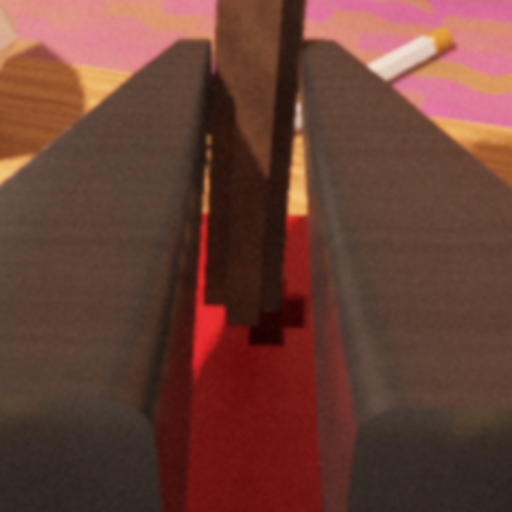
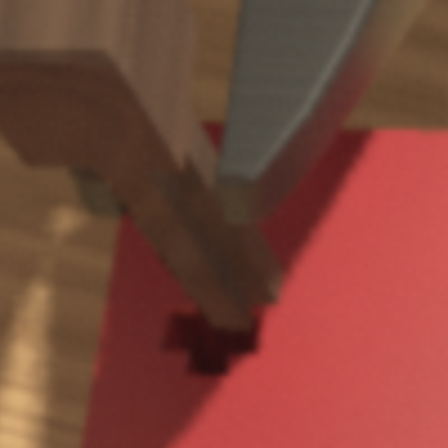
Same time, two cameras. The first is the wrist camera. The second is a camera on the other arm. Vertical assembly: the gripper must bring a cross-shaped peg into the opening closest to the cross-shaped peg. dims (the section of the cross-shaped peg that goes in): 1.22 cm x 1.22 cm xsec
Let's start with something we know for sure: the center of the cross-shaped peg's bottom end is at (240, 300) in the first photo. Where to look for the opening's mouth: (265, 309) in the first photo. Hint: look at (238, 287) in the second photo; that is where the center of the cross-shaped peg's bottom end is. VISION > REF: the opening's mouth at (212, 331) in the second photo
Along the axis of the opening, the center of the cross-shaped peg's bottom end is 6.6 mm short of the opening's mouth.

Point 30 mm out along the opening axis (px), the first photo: (268, 173)
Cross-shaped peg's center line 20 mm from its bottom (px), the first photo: (248, 194)
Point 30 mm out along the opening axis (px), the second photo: (178, 228)
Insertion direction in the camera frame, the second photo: [0.03, 0.45, 0.89]
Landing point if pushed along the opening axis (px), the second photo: (244, 308)
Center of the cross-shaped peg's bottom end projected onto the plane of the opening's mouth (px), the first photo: (241, 328)
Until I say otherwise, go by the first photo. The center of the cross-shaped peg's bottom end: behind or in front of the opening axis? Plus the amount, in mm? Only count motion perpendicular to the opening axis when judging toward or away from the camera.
In front, 4 mm
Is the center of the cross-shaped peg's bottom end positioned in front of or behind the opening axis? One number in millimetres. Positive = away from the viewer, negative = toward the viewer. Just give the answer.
-4
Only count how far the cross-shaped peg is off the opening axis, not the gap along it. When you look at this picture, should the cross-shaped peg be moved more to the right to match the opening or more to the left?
right
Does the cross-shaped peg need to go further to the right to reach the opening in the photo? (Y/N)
Y
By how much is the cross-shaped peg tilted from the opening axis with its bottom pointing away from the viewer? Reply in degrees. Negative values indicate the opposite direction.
-9
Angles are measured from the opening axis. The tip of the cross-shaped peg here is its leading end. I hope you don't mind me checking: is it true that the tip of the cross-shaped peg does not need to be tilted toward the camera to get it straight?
Yes
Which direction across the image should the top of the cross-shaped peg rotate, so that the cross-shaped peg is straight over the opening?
Left
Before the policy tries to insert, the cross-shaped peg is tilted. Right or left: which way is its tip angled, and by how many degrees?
Left, 3 degrees
